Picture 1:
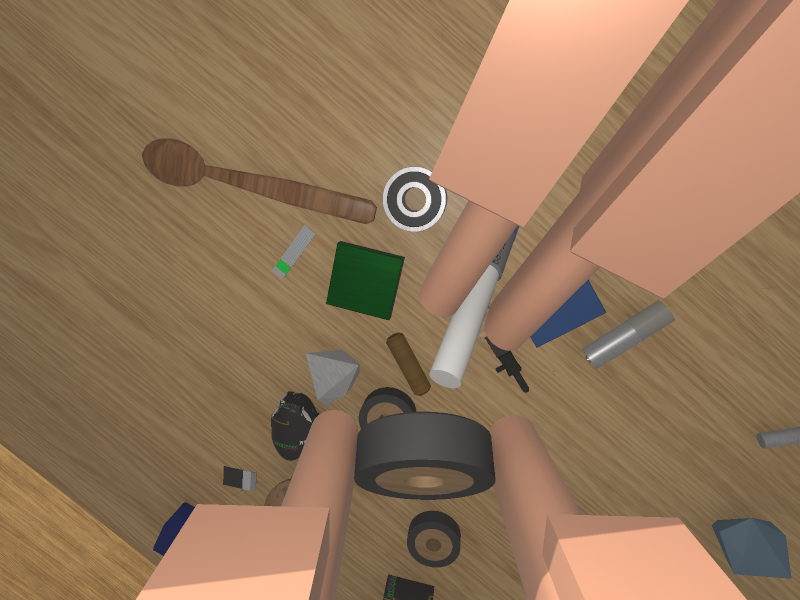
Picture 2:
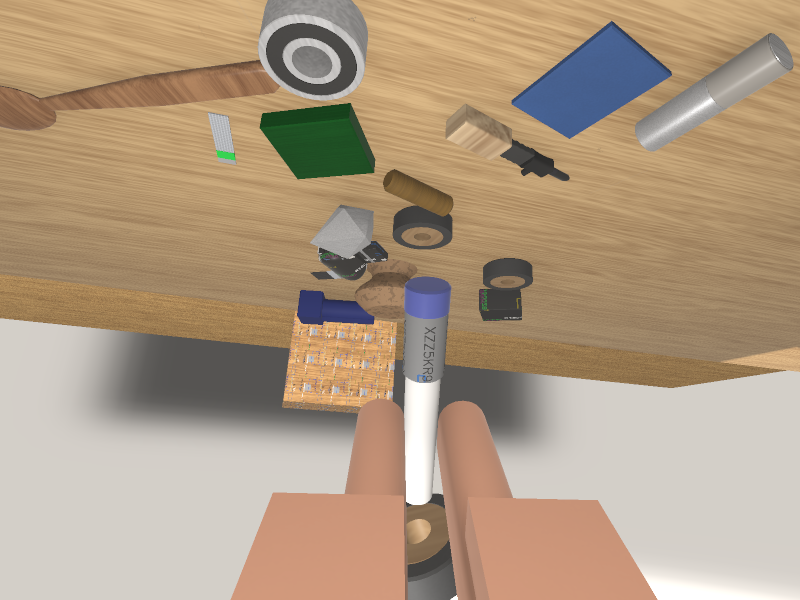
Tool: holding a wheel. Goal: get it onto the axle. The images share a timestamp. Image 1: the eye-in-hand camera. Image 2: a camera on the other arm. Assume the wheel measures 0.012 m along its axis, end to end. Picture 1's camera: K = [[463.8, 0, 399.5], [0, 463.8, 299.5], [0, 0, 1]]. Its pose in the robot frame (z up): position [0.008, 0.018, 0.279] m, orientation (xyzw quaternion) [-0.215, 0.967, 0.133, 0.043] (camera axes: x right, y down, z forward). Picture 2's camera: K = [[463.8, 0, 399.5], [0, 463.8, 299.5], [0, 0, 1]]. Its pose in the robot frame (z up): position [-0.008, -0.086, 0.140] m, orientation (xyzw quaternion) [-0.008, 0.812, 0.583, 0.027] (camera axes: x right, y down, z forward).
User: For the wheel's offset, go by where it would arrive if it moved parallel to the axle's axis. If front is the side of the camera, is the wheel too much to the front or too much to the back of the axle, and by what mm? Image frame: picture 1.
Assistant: Too much to the back, 1 mm.
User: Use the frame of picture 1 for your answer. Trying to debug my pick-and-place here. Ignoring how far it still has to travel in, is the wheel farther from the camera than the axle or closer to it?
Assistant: Farther
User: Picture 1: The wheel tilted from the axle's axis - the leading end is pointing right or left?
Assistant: Left
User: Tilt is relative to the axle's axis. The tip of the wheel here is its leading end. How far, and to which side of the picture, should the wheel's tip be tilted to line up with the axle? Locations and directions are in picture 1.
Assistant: 20° to the right
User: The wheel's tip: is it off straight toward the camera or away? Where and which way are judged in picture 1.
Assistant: Away, by 3°.
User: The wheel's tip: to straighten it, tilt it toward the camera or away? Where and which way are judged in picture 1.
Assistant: Toward, by 3°.
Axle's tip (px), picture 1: (444, 379)
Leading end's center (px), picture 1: (423, 437)
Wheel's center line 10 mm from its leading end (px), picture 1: (424, 474)
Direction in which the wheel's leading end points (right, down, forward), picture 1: [0.02, -0.80, 0.60]
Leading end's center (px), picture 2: (415, 531)
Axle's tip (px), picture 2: (416, 492)
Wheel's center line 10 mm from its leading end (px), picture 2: (424, 554)
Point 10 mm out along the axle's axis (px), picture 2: (415, 516)
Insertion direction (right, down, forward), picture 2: [0.03, -0.92, -0.38]
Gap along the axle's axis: 18 mm
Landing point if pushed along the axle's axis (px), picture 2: (418, 489)
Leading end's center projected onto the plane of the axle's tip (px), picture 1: (444, 381)
